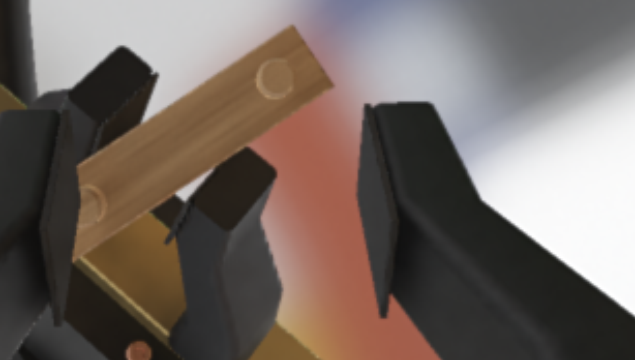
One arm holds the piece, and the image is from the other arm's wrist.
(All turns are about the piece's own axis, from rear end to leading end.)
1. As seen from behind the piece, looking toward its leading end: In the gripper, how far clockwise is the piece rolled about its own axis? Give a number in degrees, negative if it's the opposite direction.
-17
